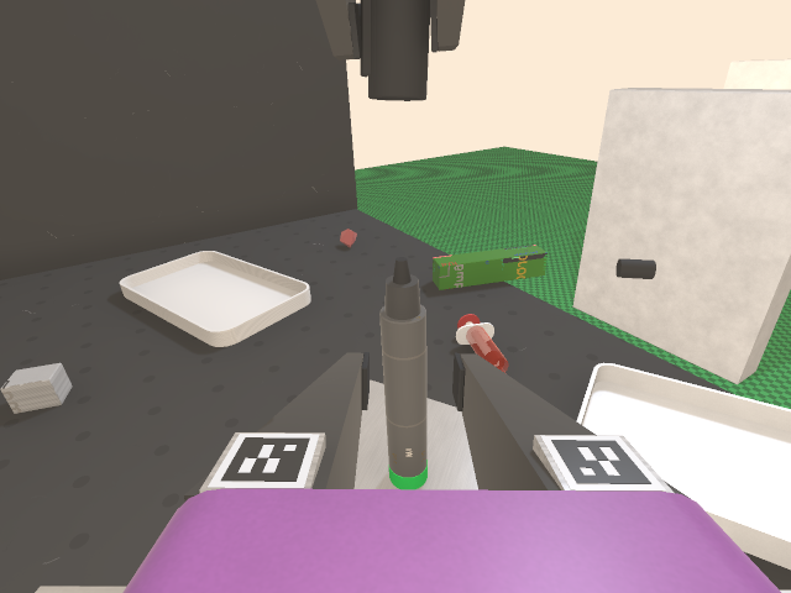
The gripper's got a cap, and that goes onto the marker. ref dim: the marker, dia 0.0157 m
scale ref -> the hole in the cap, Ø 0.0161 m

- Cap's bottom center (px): [397, 99]
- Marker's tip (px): [401, 259]
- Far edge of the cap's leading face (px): [397, 100]
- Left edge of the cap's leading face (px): [368, 98]
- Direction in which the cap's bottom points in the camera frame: [-0.02, 0.94, 0.35]
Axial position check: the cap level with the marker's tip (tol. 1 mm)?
No
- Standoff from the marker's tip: 60.9 mm
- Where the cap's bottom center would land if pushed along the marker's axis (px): [402, 266]
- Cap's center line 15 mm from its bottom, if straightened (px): [395, 47]
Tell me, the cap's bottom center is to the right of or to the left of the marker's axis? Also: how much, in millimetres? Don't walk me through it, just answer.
Right, 0.5 mm
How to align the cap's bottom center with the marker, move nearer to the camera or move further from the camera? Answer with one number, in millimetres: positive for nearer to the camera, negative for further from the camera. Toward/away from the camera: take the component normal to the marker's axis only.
-7.7
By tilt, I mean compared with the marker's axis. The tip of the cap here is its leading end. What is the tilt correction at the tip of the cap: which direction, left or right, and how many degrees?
Right, 3°
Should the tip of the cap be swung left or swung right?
It should be swung right.
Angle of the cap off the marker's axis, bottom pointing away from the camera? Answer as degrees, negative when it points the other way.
-7
